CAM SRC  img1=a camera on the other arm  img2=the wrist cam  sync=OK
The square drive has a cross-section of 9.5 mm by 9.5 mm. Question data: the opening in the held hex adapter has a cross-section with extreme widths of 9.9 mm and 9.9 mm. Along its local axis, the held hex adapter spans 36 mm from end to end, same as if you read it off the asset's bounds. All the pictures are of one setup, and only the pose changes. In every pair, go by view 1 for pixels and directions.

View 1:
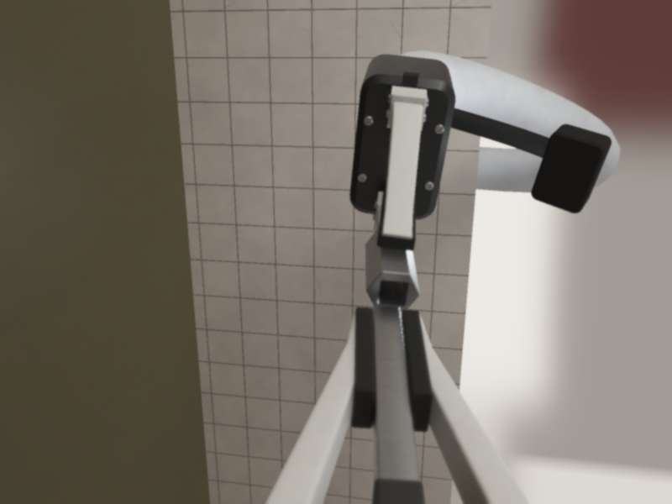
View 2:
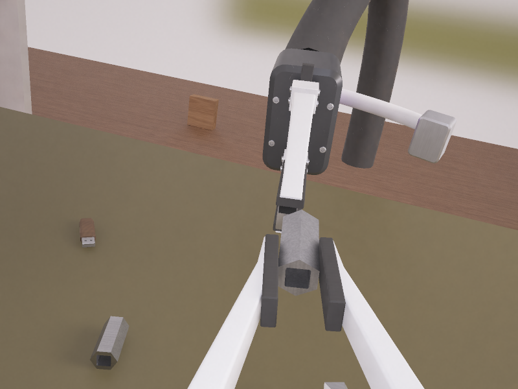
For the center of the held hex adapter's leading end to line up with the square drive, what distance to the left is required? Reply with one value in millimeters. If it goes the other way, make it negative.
3.4
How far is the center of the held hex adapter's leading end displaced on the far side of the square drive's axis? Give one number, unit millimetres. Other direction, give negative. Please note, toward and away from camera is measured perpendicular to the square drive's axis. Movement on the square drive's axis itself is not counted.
-6.4
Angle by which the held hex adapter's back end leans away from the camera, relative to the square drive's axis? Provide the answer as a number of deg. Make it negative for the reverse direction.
-1
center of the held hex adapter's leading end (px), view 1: (393,293)
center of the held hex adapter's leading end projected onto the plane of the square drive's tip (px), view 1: (393,301)
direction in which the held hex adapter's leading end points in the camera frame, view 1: [-0.04, 0.46, -0.89]

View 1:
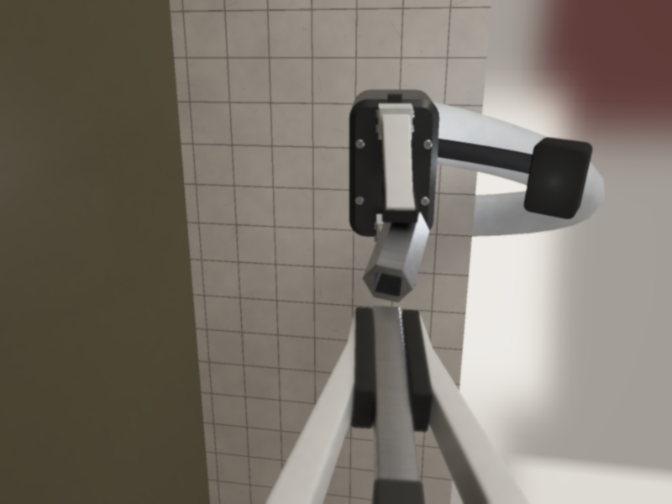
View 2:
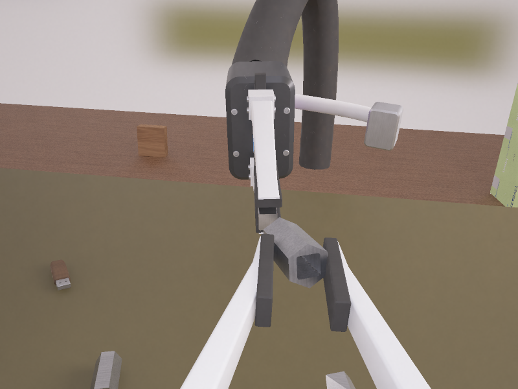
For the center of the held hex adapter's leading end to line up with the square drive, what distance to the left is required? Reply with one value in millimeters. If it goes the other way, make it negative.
1.7
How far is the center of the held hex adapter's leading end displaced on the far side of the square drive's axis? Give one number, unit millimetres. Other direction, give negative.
-5.0
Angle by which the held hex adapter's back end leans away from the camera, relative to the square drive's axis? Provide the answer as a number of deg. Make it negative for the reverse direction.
-12
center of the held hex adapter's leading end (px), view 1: (387,284)
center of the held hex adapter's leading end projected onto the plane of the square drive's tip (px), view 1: (389,305)
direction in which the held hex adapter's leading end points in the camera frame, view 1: [-0.28, 0.61, -0.74]
